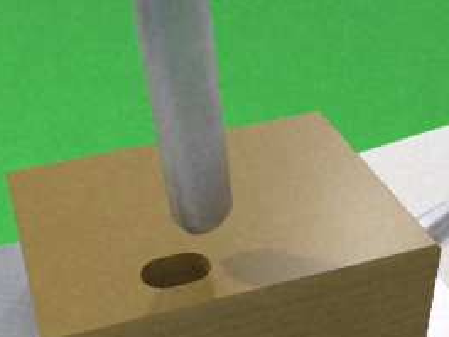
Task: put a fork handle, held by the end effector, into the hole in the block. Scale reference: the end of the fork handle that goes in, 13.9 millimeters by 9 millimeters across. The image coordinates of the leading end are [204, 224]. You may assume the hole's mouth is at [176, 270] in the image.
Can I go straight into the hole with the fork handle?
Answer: Not yet. Swing the fork handle's tail end 3° right, pivoting on its leading end. Roll it 11° clockwise, as seen from its tail end. Move the fork handle 7.0 mm left and 4.9 mm closer to the camera. Then guide it straight in.

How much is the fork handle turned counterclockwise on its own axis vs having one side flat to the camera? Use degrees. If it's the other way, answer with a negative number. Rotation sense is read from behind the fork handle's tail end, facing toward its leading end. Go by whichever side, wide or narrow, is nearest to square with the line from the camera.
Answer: +23

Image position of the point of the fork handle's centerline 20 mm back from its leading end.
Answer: [192, 144]

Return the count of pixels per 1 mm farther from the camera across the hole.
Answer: 2.9

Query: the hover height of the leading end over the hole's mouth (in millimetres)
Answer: 7.7

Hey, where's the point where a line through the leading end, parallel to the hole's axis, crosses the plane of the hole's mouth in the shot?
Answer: [206, 253]

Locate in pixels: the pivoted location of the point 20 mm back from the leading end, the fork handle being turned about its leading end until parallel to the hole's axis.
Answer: [197, 143]
